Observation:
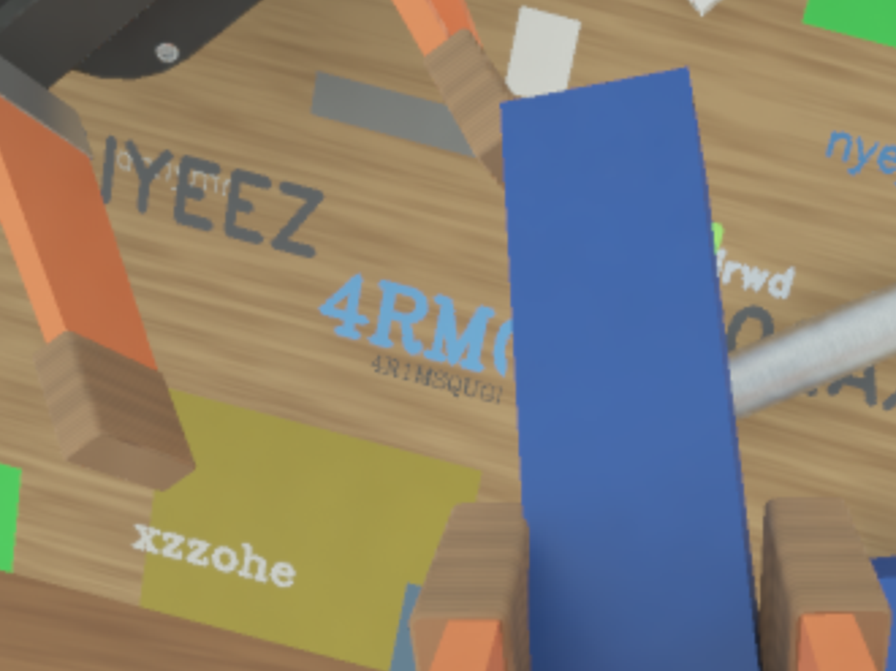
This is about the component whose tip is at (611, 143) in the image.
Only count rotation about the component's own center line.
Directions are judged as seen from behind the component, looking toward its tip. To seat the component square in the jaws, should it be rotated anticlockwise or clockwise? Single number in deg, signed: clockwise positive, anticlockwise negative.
9
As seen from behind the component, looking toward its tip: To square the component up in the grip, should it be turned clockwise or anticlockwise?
Clockwise
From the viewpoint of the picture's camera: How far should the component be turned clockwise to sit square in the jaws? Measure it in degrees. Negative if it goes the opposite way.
9
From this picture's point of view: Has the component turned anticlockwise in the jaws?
Yes
